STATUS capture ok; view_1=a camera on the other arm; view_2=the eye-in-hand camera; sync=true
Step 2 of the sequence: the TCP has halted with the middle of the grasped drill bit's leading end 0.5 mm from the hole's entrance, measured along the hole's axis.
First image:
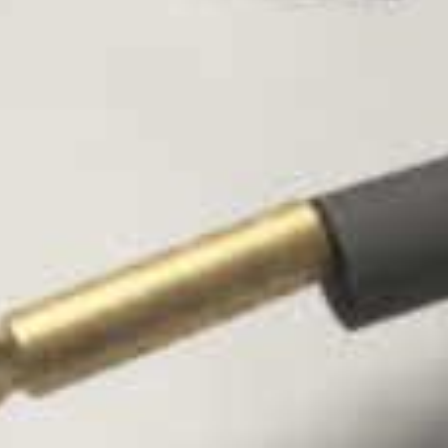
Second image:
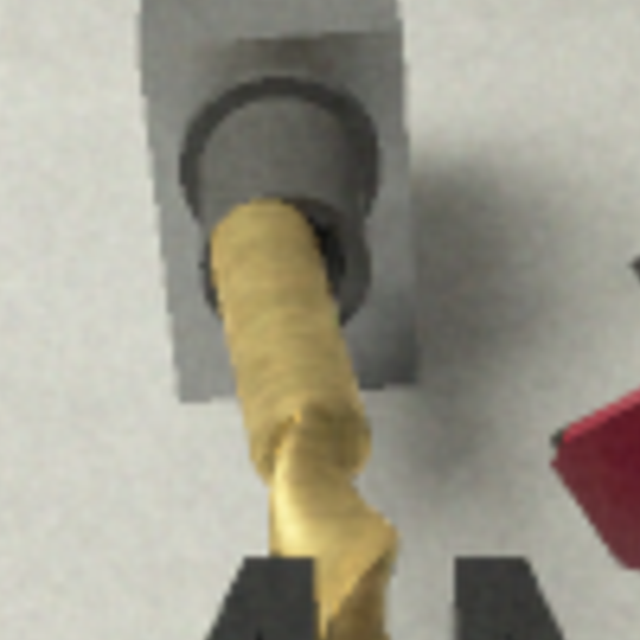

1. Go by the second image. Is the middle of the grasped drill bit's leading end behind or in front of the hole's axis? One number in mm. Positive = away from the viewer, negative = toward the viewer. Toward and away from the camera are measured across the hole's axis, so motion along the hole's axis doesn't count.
-2.9

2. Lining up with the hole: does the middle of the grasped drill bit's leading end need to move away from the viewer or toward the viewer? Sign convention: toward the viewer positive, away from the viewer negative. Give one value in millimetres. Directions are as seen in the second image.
-2.9

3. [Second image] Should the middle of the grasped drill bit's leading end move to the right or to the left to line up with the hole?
Right

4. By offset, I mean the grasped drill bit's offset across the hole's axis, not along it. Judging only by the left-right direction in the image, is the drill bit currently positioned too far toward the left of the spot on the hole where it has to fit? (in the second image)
Yes

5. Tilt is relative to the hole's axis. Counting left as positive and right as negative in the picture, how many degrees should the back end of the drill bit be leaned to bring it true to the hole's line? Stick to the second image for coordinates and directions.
5°

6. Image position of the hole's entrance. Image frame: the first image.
x=329, y=265

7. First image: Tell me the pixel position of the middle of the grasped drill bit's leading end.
x=319, y=235

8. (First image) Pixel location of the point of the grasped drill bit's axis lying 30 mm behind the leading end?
x=43, y=347

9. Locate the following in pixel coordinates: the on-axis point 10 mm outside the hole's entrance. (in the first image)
x=238, y=294

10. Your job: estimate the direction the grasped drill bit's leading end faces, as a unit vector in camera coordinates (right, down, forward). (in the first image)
[0.89, -0.37, 0.28]

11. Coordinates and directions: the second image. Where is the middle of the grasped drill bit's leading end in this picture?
x=261, y=244

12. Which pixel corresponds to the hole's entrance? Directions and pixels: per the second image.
x=285, y=272

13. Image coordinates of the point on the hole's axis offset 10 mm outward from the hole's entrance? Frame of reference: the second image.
x=289, y=330

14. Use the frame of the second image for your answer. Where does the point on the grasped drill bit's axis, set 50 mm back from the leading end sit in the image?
x=345, y=587

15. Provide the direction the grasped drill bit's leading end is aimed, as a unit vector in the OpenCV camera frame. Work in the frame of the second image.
[-0.14, -0.56, 0.81]

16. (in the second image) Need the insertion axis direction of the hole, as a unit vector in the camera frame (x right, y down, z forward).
[-0.05, -0.58, 0.82]

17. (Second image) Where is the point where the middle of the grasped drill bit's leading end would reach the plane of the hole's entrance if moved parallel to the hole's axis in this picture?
x=261, y=241

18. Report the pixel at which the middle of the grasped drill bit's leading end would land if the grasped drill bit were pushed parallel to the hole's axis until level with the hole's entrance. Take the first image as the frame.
x=323, y=234
